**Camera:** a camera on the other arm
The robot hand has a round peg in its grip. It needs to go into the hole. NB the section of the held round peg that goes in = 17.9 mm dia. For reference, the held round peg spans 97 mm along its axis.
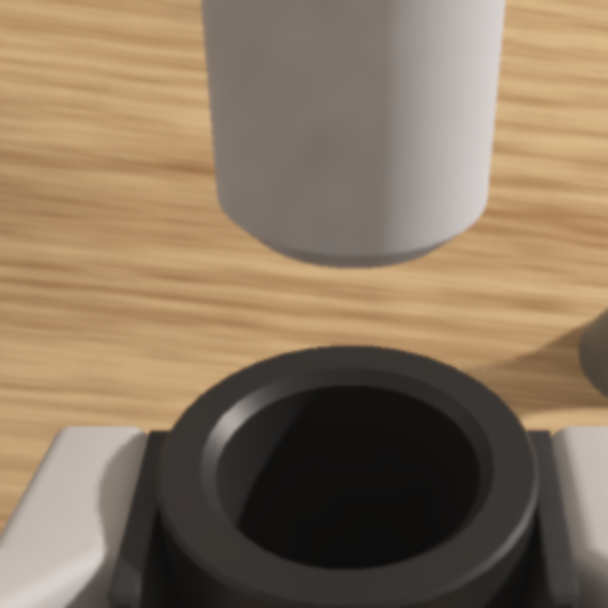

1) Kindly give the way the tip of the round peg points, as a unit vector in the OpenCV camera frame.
[-0.03, 0.71, 0.70]

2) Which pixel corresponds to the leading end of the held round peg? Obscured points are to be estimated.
[352, 218]

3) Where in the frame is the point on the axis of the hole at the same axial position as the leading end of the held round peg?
[342, 258]

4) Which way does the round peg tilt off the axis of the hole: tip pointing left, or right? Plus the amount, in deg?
1 deg left

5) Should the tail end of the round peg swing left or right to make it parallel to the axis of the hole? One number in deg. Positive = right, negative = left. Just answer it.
-1

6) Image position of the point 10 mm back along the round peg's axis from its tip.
[352, 64]

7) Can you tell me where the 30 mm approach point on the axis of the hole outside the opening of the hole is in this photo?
[337, 74]

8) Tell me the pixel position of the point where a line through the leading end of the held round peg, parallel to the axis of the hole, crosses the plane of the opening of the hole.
[355, 420]

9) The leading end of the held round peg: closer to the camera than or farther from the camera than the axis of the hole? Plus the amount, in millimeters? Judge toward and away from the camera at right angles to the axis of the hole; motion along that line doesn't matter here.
4.7 mm farther

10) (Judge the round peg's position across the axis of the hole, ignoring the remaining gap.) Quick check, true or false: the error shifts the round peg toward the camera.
False

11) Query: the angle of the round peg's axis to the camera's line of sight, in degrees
64

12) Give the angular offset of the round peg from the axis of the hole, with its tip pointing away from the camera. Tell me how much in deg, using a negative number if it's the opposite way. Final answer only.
-5

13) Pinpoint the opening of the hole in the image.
[347, 461]

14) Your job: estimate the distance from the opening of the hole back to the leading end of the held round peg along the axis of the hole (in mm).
18.0

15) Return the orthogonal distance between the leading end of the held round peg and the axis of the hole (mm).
4.8
